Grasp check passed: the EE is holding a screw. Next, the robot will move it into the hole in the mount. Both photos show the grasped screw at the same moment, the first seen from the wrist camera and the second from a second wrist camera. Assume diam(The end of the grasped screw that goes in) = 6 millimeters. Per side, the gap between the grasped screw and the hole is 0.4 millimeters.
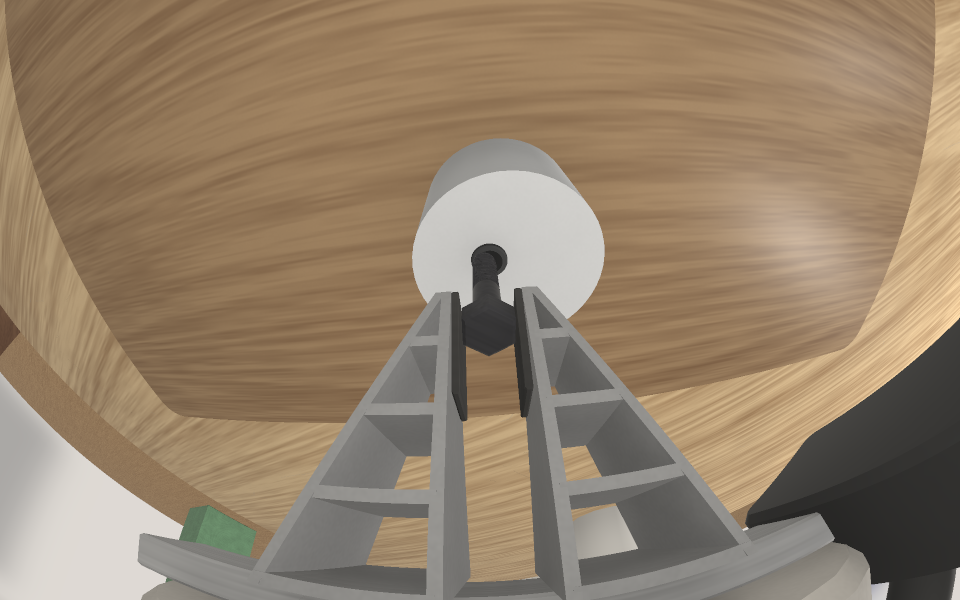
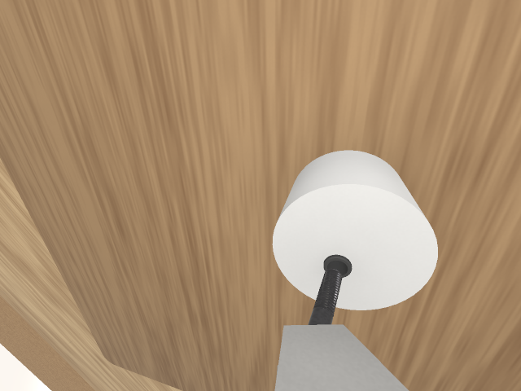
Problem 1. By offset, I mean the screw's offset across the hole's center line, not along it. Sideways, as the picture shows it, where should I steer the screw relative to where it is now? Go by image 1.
Further right
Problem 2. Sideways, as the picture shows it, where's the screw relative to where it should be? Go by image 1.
Too far left
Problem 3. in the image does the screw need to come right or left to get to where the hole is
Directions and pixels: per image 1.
right
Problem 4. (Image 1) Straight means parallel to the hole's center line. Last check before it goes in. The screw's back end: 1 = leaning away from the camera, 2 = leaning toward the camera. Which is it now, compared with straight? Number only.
2
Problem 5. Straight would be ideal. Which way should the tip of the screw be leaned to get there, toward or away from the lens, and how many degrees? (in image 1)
Toward the lens, 9.2°
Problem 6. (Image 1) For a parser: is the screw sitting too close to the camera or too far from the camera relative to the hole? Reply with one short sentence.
It is too close to the camera.
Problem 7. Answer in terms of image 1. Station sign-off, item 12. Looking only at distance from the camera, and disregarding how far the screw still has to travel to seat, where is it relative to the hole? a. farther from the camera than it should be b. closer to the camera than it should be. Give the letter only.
b
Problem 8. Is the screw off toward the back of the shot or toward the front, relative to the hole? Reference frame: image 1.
Toward the front
